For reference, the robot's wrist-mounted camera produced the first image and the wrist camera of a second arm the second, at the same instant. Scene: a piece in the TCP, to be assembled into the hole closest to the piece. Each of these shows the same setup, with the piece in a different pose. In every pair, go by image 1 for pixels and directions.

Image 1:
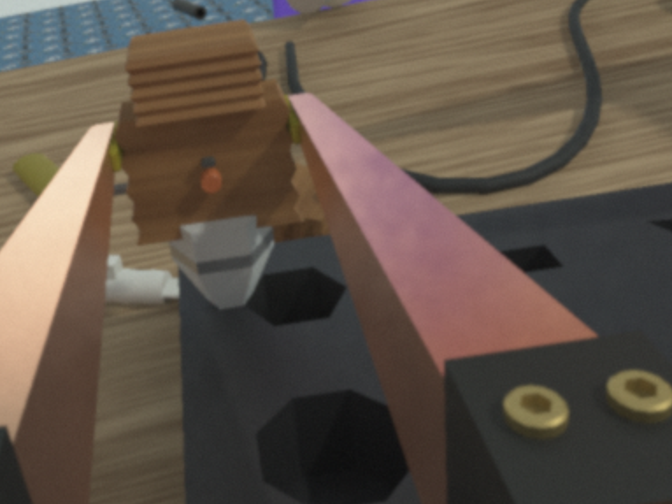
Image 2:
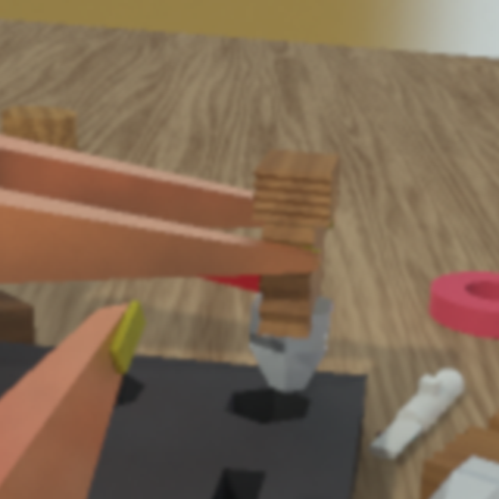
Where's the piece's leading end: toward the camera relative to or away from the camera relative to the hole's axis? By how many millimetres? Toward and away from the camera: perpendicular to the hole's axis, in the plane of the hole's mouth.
away, 2.8 mm
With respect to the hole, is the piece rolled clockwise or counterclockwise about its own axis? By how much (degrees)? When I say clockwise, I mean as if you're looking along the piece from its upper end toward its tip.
0°

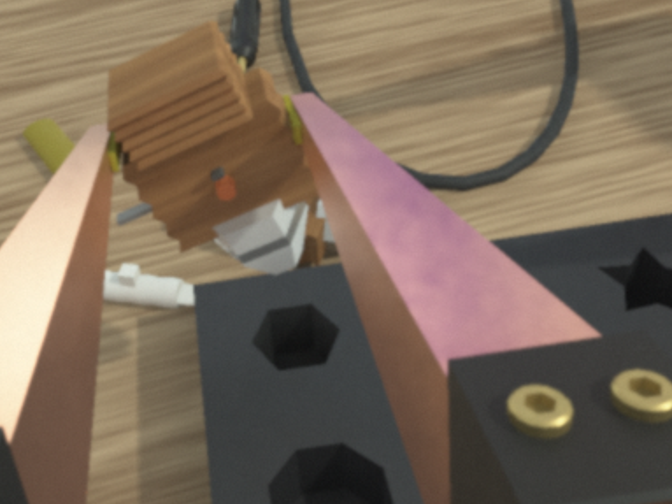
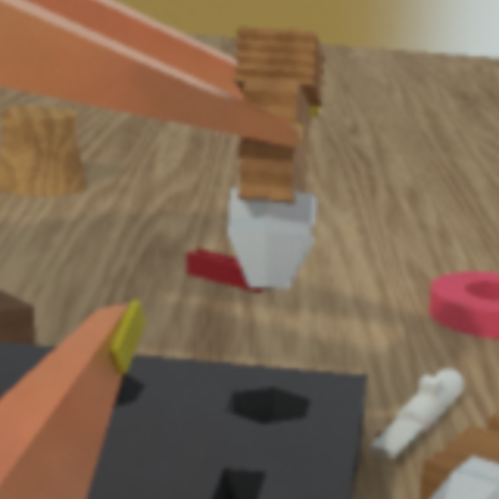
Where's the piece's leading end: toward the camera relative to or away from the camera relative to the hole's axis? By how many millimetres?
toward, 1.4 mm
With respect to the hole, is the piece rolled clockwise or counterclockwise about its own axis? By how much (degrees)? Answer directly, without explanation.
0°

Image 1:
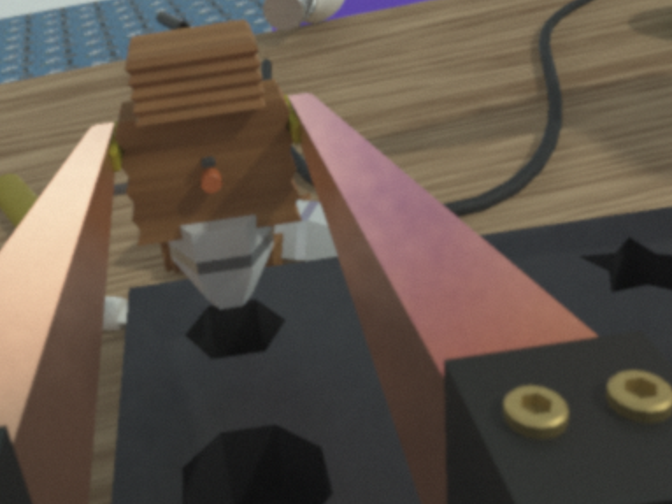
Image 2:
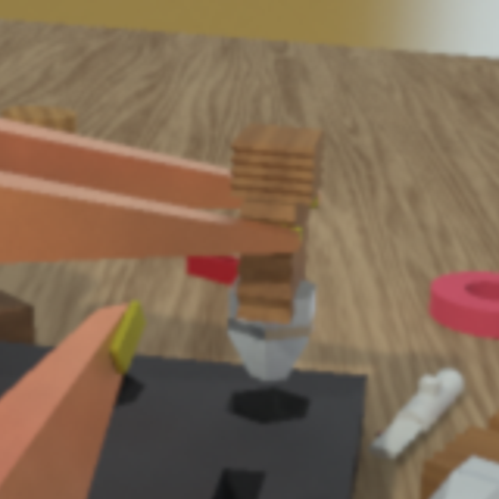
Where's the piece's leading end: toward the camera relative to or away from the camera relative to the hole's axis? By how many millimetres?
0.0 mm
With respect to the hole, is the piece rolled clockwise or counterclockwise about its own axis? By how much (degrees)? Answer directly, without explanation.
0°
